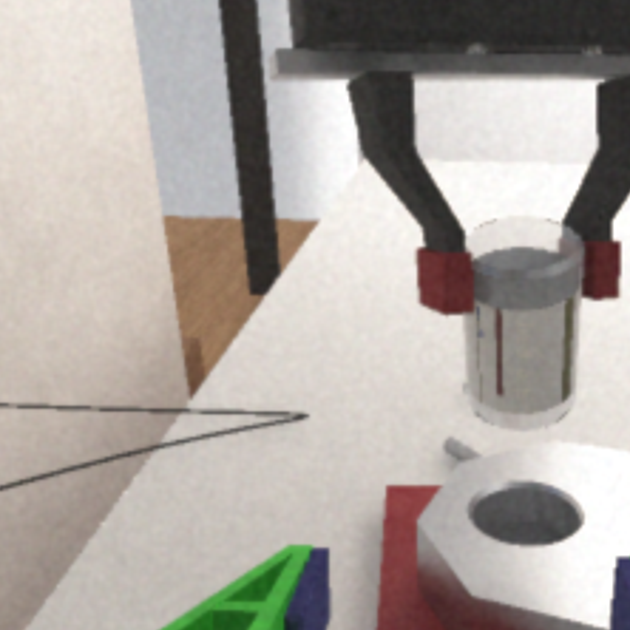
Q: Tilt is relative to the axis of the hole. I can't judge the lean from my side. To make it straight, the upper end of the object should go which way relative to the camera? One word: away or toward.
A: away
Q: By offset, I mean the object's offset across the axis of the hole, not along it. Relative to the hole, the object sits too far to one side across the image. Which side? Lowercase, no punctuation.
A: left
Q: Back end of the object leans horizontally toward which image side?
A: Left
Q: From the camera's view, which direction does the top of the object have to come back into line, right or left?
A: Right
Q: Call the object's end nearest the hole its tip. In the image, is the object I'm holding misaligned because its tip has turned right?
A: Yes
